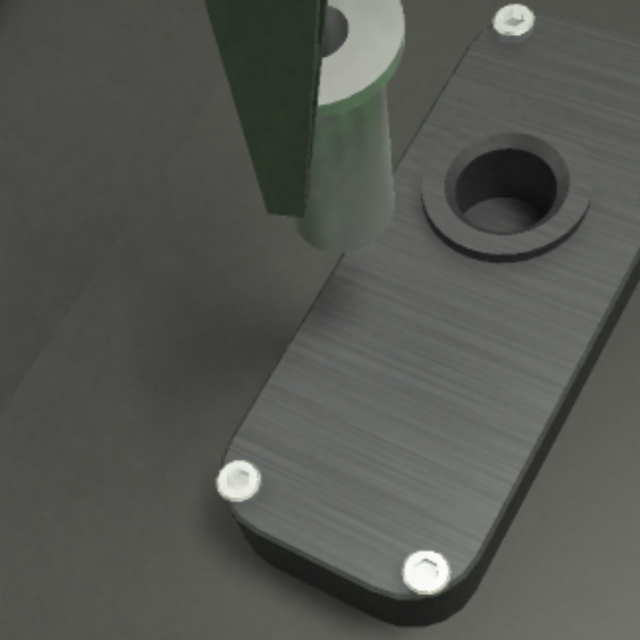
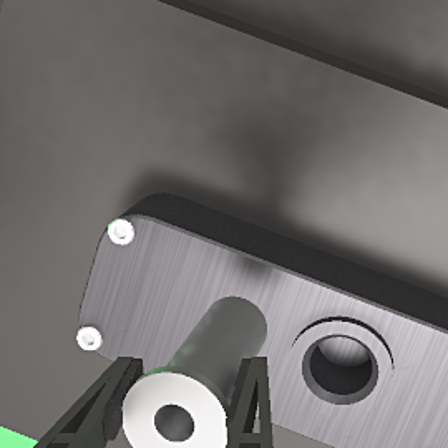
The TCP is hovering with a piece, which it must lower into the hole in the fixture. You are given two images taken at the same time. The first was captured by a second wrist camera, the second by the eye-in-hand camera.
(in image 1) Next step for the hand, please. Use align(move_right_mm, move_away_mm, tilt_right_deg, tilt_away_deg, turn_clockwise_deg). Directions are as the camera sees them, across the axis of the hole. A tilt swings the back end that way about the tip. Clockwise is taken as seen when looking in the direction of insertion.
align(23.7, 16.9, 0, 3, 0)
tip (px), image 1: (343, 207)
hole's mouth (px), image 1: (506, 182)
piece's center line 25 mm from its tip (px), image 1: (322, 79)
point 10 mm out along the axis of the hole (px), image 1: (510, 138)
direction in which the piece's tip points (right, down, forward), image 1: [0.17, 0.28, 0.94]
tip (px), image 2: (235, 326)
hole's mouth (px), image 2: (339, 370)
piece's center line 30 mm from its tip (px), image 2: (179, 415)
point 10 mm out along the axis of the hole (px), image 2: (334, 394)
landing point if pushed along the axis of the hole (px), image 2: (258, 286)
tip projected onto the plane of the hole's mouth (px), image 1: (354, 284)
